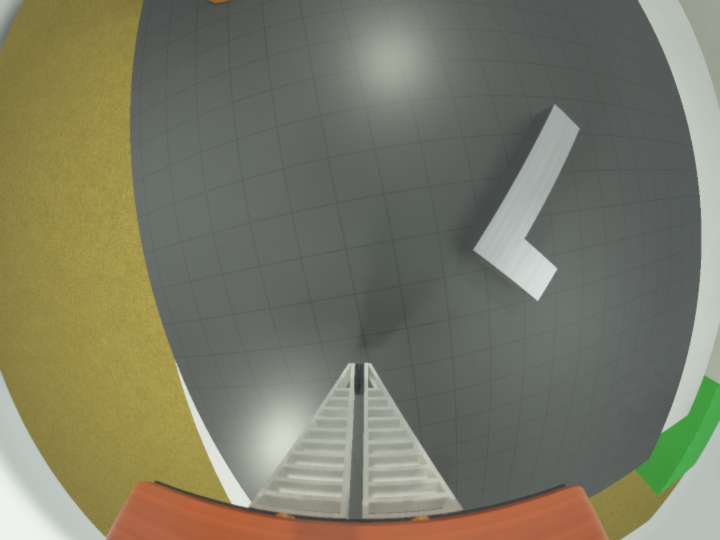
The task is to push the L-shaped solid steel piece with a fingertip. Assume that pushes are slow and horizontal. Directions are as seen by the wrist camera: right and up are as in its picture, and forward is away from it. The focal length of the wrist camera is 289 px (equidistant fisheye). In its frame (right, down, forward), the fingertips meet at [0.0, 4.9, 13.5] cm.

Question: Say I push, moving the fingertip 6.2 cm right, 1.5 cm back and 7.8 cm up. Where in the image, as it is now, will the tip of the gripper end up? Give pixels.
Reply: [496, 206]

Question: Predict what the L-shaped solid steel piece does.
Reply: It slides, and turns clockwise by about 10° (seen from above).

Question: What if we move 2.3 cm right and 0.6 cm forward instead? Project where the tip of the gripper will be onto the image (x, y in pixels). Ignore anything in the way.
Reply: [405, 365]

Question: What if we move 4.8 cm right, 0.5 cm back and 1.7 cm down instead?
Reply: [455, 400]

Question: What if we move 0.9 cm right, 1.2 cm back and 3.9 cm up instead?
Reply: [381, 291]

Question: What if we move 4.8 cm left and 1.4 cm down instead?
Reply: [266, 390]

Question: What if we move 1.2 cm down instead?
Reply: [359, 391]
